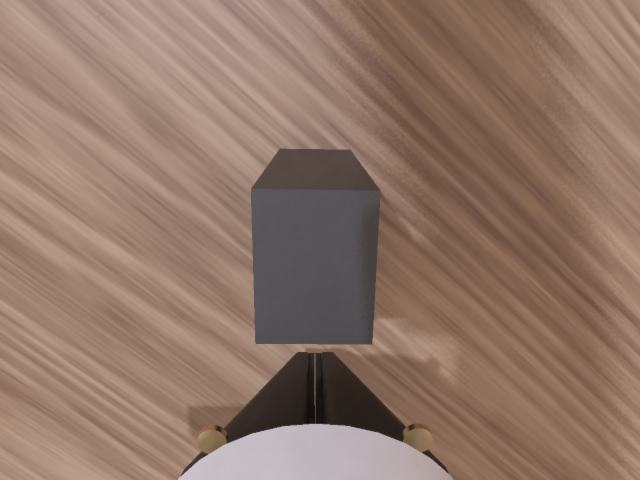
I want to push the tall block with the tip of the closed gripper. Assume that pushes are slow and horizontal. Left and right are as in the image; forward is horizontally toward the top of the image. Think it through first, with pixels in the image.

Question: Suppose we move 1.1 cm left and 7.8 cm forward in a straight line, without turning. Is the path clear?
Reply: Path of the gripper's tip: (314, 359) to (272, 91)
Height above the table: 0.8 cm to 0.8 cm
After 2.4 cm, a finger hits the tall block at (372, 343).
Answer: No
